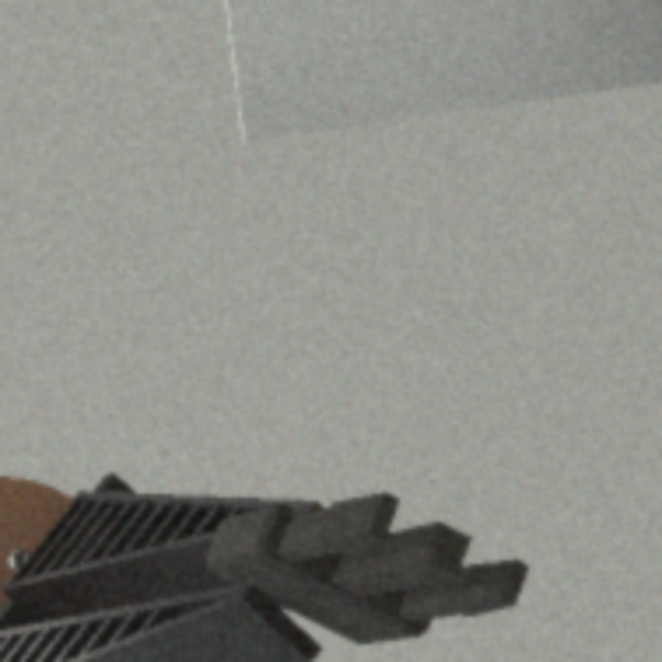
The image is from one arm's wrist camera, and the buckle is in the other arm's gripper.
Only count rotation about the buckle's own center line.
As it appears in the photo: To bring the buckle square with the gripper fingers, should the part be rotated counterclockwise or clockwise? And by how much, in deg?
17° clockwise
